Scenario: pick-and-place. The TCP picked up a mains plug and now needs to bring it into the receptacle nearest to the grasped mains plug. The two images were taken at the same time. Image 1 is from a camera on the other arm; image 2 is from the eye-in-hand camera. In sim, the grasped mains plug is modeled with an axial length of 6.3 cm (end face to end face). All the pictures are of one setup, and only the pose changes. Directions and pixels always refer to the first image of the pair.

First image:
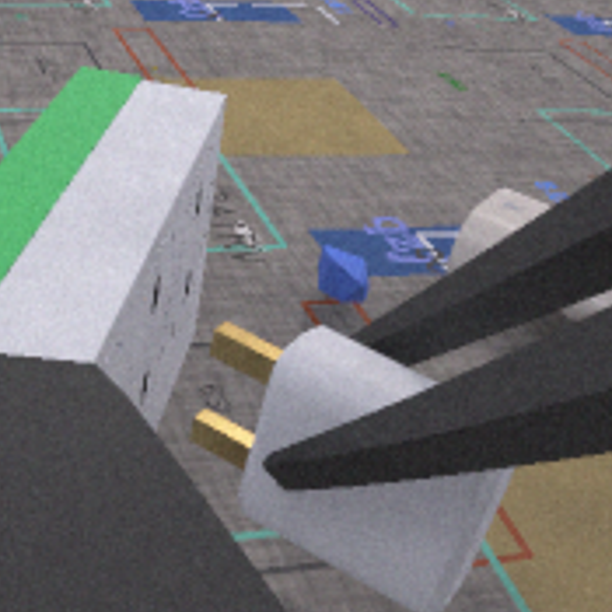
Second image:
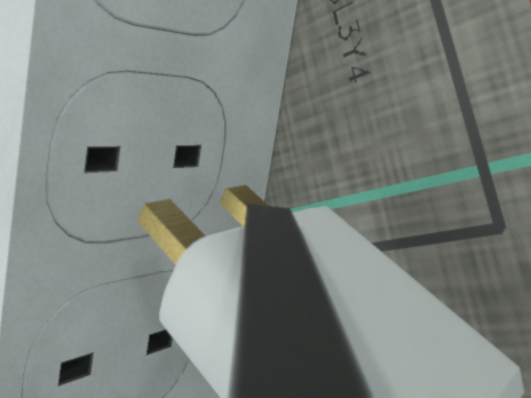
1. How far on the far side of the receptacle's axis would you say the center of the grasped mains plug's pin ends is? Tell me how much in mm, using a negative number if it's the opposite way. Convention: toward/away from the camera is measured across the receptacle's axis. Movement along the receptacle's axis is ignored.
-3.0

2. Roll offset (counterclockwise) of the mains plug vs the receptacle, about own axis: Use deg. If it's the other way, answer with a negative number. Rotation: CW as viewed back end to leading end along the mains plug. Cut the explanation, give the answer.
2

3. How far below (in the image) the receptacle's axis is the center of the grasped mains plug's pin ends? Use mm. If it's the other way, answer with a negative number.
5.6

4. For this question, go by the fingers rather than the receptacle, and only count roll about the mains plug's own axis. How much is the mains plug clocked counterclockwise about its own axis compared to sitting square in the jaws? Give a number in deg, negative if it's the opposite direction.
-9

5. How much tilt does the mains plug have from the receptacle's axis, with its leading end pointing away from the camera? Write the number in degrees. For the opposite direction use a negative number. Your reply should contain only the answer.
15
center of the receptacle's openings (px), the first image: (150, 341)
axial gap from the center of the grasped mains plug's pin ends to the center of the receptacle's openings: 13.1 mm

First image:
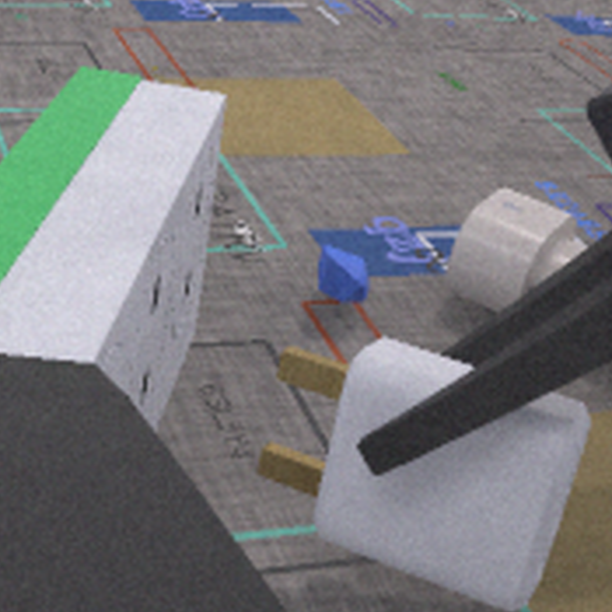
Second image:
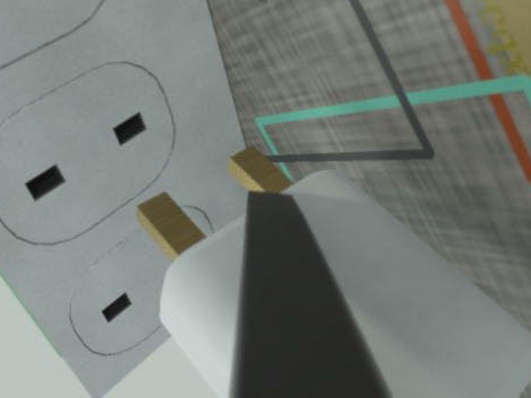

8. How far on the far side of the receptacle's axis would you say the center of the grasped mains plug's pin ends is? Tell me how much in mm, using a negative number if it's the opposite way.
5.3

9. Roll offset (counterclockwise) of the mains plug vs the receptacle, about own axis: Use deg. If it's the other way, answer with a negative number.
-10

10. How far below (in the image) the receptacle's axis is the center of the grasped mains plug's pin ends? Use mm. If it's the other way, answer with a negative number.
8.5

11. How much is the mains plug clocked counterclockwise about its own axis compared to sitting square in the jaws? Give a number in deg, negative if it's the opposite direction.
15

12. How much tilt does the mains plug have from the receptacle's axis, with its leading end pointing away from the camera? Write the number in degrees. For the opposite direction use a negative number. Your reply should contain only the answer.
16
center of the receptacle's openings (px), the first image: (150, 341)
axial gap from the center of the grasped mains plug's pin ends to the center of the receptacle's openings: 27.1 mm

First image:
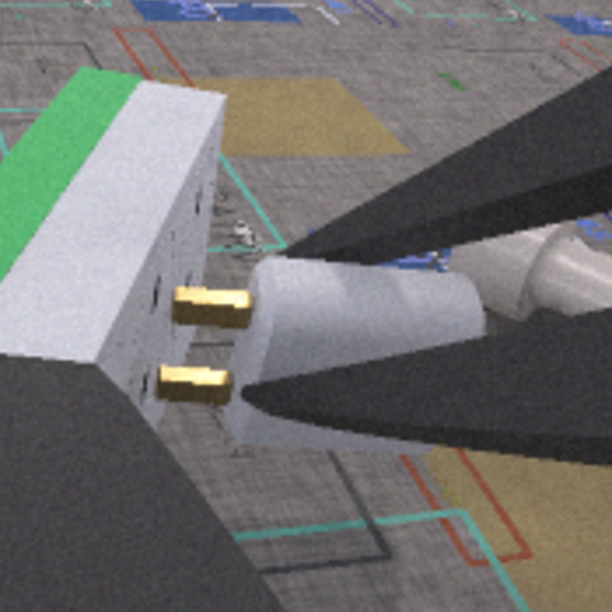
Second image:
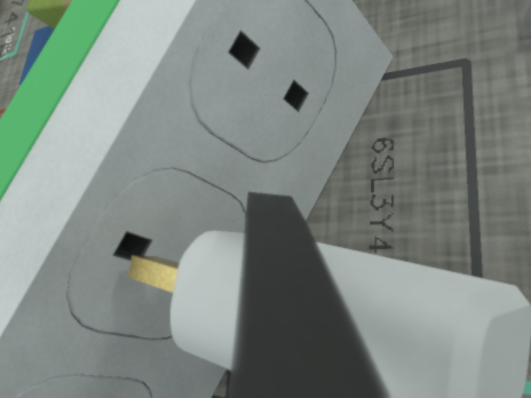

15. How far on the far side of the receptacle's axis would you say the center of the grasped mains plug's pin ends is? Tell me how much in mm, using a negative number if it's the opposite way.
0.1

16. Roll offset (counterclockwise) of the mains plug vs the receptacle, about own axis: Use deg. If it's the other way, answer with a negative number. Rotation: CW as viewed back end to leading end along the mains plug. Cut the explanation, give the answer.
10

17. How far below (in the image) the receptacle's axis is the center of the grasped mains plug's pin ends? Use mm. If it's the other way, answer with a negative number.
0.2

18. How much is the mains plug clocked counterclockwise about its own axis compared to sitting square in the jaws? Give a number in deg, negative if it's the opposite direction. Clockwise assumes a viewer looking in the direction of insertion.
-24

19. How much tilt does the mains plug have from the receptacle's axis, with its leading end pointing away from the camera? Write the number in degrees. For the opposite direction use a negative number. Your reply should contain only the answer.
-14
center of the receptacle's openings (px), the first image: (150, 341)
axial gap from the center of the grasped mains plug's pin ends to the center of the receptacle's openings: 2.9 mm

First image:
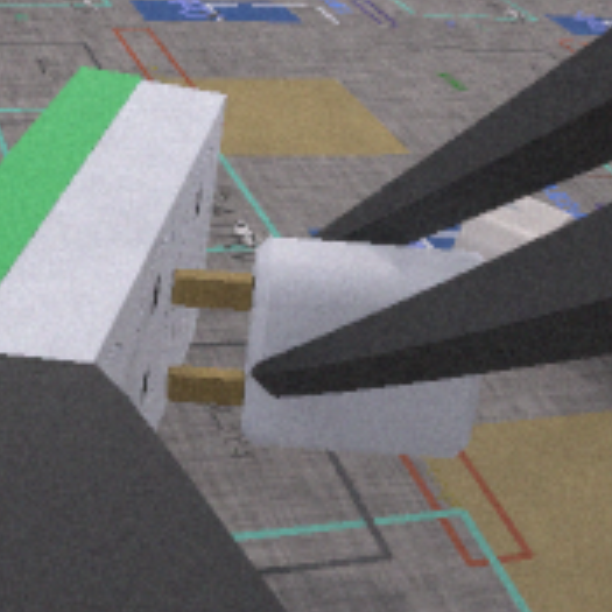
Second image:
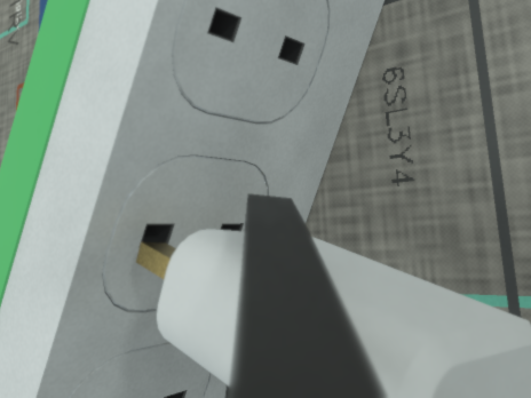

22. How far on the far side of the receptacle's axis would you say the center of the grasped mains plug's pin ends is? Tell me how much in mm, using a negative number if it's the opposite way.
-3.9

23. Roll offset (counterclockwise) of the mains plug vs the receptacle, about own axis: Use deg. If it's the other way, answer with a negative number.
-3

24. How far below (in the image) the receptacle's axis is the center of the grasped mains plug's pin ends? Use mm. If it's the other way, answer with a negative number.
-1.9

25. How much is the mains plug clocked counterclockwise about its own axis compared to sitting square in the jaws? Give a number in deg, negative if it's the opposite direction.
-20

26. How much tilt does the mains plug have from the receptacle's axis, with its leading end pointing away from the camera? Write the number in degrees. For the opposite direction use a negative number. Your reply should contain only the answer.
-5
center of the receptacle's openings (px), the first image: (150, 341)
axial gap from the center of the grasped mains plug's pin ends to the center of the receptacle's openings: 4.1 mm
